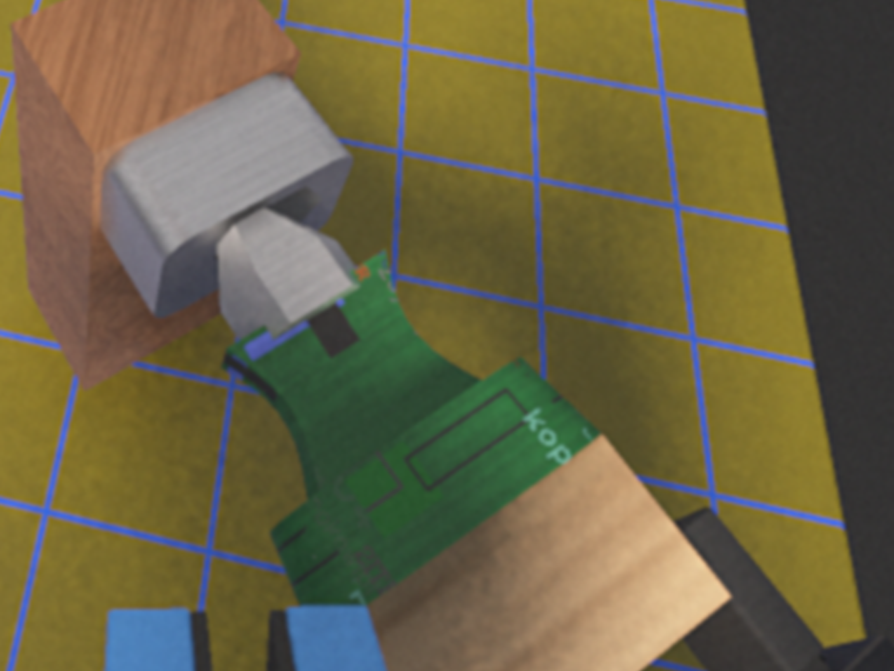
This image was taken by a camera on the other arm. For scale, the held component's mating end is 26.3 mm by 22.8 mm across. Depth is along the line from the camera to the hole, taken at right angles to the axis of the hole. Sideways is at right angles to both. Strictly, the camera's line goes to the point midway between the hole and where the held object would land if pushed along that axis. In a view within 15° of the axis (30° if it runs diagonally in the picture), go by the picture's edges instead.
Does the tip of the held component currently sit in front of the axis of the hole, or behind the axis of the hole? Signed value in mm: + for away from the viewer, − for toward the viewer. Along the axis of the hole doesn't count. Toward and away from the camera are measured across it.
-10
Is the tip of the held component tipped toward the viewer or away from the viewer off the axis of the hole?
Toward
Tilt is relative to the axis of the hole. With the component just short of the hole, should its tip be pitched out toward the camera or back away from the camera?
Back away from the camera
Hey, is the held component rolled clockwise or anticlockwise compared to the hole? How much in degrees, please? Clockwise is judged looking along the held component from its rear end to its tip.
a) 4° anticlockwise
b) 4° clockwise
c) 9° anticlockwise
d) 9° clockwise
a
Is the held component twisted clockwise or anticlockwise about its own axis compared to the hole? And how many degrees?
Anticlockwise, 4°
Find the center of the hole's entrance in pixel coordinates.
(268, 227)
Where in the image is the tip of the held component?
(246, 227)
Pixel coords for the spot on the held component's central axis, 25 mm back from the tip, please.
(325, 341)
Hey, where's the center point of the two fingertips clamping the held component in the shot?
(529, 639)
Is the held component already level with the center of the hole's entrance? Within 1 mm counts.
Yes
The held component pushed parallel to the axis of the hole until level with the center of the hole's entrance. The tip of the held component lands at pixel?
(244, 225)
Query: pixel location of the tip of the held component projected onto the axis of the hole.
(270, 229)
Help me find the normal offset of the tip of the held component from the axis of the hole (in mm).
11 mm
